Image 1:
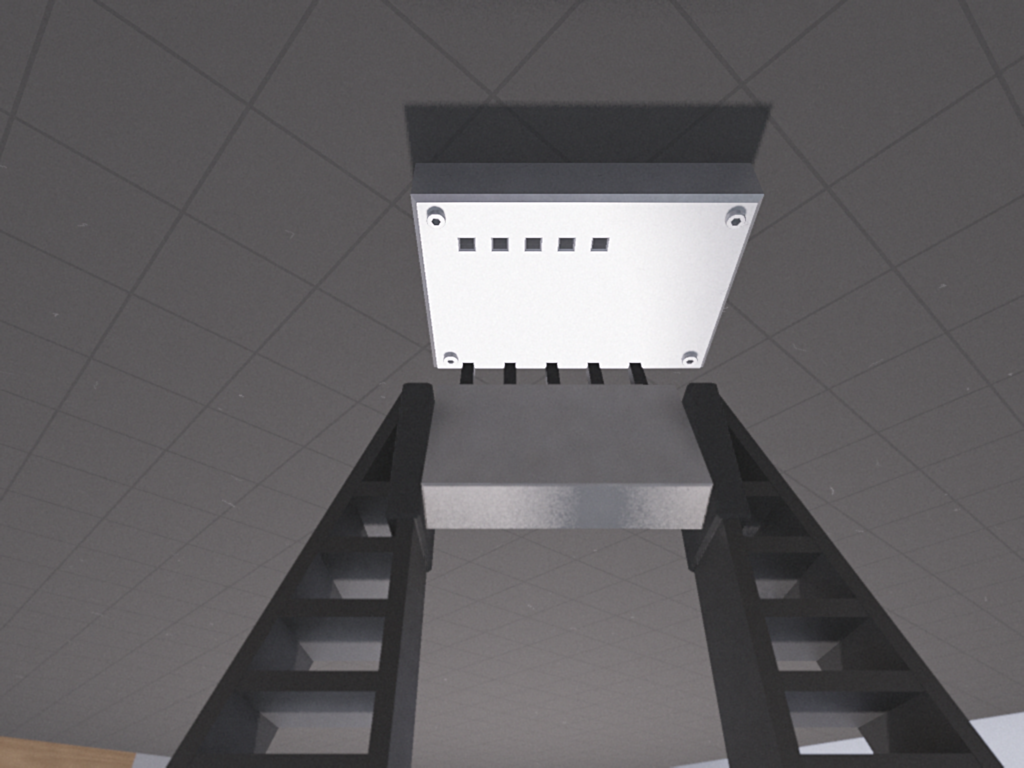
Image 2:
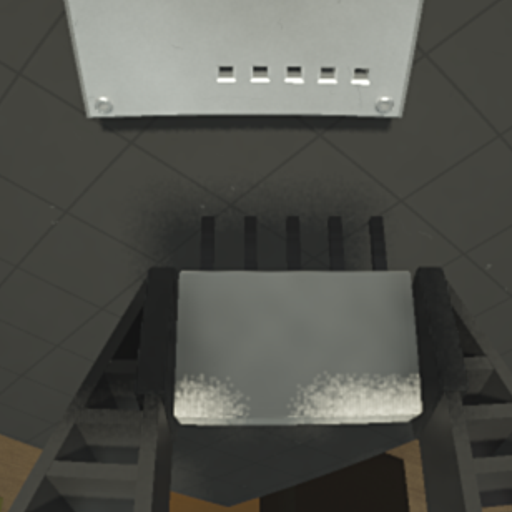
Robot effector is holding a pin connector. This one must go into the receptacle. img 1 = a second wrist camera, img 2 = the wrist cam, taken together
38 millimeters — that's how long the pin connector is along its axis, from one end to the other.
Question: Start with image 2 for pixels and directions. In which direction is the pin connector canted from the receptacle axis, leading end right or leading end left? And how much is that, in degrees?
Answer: Right, 2°
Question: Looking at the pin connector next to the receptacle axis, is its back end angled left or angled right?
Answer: Left
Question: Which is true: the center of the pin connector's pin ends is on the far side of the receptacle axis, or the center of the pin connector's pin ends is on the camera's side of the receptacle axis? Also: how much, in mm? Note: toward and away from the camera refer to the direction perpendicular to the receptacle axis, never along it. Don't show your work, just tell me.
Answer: Far side, 4.4 mm
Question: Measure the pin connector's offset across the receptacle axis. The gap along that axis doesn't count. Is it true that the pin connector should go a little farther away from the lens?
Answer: No
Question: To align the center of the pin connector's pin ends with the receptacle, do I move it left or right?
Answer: Right
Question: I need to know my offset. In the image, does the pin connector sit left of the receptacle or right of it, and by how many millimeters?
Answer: Left of it, 2.8 mm
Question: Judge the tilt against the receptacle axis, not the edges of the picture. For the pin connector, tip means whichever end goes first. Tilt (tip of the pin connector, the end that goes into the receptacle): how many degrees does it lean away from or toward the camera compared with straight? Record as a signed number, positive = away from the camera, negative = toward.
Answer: -17°
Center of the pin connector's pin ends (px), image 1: [551, 367]
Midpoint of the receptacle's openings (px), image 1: [533, 244]
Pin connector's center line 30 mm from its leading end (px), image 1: [561, 470]
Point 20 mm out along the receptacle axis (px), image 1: [535, 302]
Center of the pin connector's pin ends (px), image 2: [292, 218]
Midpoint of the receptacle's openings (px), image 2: [294, 74]
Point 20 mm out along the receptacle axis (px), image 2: [299, 125]
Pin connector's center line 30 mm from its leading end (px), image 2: [297, 374]
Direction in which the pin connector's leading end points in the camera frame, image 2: [0.00, -0.93, 0.38]
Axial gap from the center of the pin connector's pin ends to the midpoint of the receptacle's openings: 42.8 mm
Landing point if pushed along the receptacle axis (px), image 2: [283, 90]
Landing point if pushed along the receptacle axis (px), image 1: [543, 228]
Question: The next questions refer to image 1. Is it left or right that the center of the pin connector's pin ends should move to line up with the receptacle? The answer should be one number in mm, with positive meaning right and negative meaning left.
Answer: -2.7
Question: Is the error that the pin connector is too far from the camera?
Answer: No
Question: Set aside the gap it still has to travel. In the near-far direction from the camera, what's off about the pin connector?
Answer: It's too near the camera.
